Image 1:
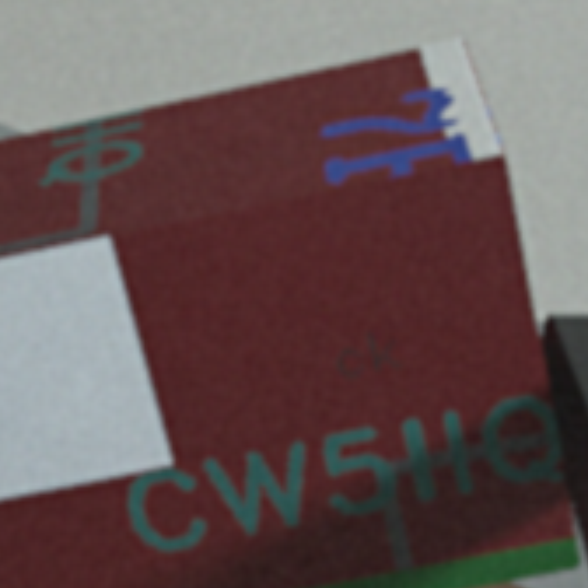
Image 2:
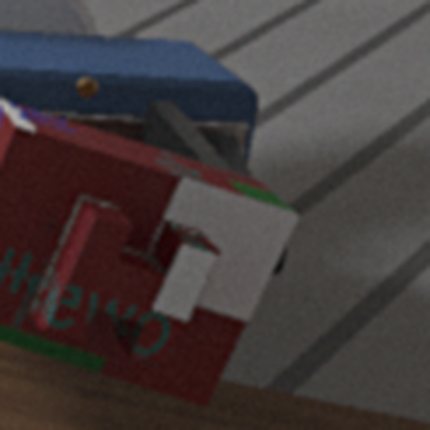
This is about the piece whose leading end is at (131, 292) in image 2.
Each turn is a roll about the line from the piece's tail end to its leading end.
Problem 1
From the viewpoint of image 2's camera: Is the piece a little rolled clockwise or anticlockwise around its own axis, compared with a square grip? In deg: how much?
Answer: Clockwise, 14°
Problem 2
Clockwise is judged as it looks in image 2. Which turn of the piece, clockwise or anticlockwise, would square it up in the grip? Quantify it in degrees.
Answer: Anticlockwise, 14°
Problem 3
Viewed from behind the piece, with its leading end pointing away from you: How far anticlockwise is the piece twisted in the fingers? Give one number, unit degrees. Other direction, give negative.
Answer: 14
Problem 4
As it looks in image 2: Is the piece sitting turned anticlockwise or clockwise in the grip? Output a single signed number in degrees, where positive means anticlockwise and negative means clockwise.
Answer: -14
